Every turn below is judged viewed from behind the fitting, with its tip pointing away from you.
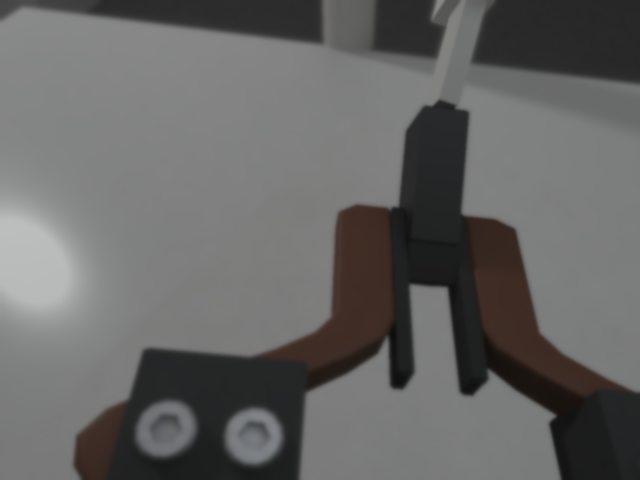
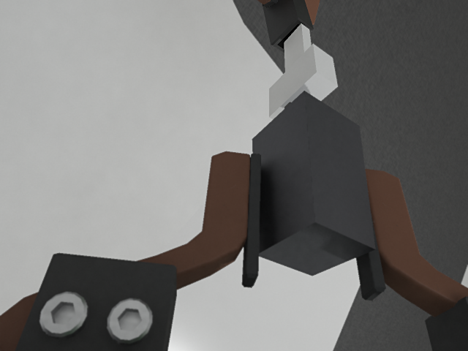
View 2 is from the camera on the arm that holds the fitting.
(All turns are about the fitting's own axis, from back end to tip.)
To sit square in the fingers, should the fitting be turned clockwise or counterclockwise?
Counterclockwise
